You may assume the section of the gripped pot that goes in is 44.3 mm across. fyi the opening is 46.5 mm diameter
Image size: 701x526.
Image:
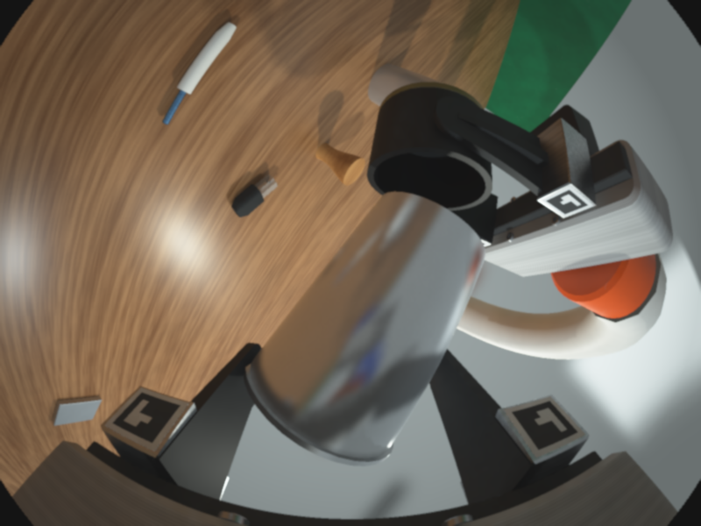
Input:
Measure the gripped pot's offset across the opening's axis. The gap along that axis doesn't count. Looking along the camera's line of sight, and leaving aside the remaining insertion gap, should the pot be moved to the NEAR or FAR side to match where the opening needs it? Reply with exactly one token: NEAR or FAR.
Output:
FAR
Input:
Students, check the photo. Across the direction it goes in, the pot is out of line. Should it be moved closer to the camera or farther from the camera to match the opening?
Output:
Farther
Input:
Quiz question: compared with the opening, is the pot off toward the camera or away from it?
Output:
Toward it
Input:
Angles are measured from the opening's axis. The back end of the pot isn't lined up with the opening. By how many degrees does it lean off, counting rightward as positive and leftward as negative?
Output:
-22°
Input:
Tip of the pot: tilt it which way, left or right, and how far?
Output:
22° to the left
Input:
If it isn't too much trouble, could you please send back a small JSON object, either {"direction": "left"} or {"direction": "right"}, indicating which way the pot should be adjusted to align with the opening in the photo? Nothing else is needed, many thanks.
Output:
{"direction": "left"}
